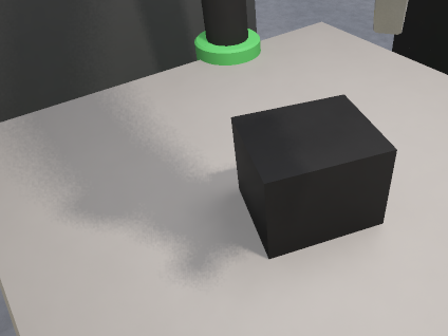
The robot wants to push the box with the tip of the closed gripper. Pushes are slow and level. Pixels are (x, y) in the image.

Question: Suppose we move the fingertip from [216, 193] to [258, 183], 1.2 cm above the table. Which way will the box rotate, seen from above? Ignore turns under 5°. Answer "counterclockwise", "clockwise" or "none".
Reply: clockwise
